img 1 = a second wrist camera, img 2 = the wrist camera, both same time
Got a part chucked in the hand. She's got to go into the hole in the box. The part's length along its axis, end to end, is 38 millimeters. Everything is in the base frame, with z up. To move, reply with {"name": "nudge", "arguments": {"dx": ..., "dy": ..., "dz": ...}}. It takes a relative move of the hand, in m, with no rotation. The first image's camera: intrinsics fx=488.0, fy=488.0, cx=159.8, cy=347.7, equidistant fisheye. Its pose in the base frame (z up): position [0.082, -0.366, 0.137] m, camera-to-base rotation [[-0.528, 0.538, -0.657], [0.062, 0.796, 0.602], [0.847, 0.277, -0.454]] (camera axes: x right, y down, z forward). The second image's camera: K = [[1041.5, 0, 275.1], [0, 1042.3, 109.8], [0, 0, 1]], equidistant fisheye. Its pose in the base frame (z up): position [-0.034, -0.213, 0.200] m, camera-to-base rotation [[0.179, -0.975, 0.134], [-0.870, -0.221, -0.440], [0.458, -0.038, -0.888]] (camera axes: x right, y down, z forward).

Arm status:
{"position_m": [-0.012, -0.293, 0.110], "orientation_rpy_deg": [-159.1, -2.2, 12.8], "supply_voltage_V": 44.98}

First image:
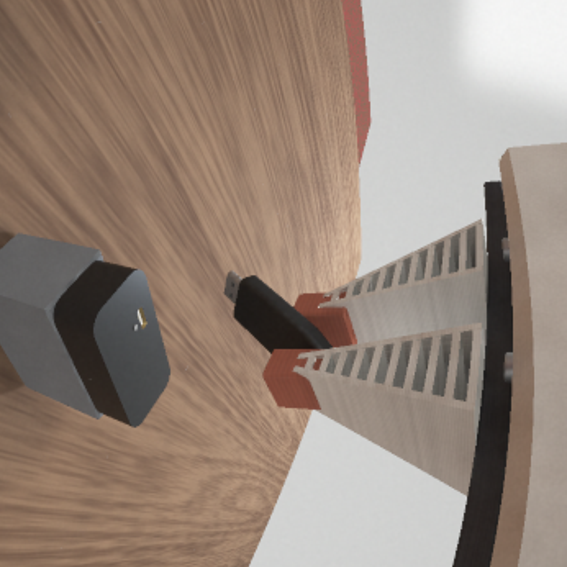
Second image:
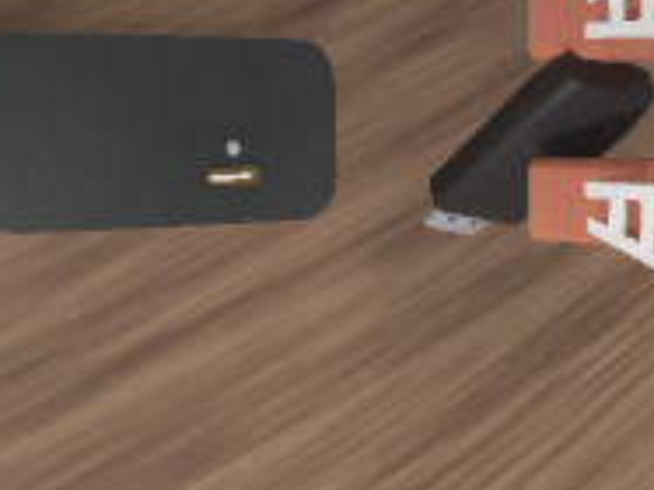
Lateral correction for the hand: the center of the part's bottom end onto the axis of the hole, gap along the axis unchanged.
{"name": "nudge", "arguments": {"dx": 0.002, "dy": 0.019, "dz": 0.000}}
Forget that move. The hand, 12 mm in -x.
{"name": "nudge", "arguments": {"dx": -0.012, "dy": 0.000, "dz": 0.000}}
